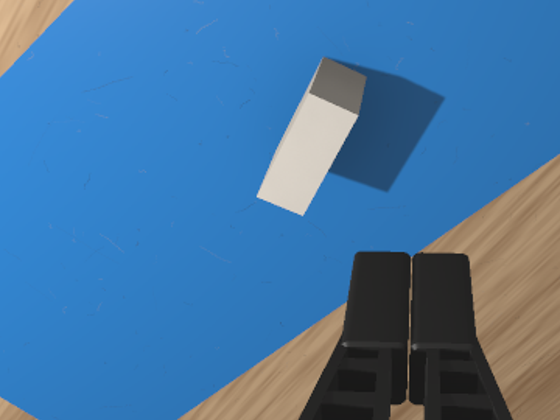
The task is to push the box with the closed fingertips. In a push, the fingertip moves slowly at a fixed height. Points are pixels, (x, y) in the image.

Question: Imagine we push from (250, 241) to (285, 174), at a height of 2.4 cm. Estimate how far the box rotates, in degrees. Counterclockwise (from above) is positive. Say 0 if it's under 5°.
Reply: 0
